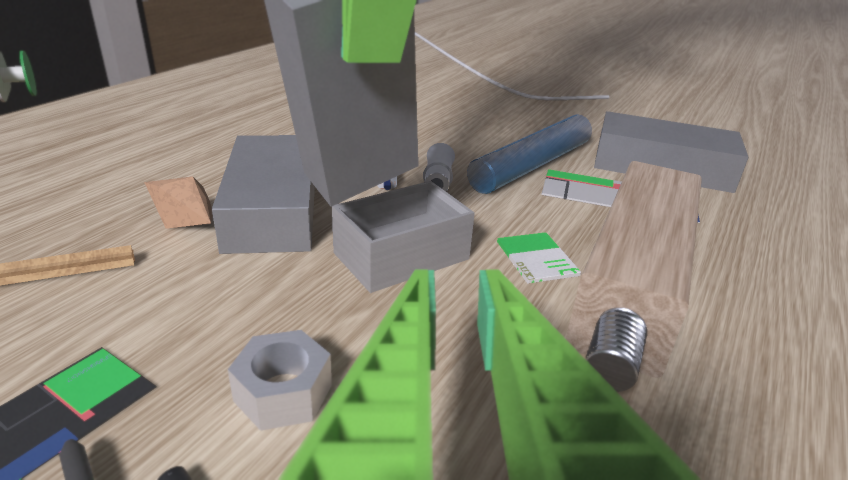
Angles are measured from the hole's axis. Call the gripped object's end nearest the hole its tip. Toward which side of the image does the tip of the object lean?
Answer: Right

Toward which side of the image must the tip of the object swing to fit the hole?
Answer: Left

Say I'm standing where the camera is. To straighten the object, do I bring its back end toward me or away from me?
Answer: Away

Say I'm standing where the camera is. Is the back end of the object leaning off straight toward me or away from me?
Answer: Toward

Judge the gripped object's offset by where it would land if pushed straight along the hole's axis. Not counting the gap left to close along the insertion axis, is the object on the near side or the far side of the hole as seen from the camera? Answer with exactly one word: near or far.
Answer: near

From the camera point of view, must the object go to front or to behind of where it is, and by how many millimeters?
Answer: To behind, 3.1 mm

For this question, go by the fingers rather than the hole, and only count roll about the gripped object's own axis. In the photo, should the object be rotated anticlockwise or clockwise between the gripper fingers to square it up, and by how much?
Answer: It should be rotated 5° clockwise between the fingers.

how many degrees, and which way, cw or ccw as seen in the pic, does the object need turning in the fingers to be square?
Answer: 5° cw

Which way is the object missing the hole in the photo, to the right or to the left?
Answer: It's missing it to the left.

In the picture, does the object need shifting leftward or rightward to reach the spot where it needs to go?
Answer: It needs shifting rightward.
